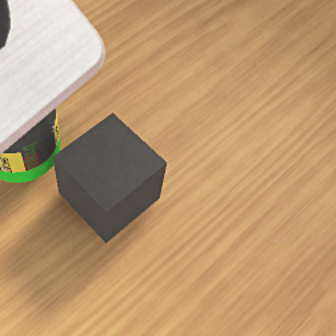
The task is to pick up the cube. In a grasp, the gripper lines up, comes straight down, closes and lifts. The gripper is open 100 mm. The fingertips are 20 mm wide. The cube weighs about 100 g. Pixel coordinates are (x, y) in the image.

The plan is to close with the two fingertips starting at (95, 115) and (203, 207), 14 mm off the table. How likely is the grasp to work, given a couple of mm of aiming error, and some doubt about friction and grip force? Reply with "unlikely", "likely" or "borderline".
borderline
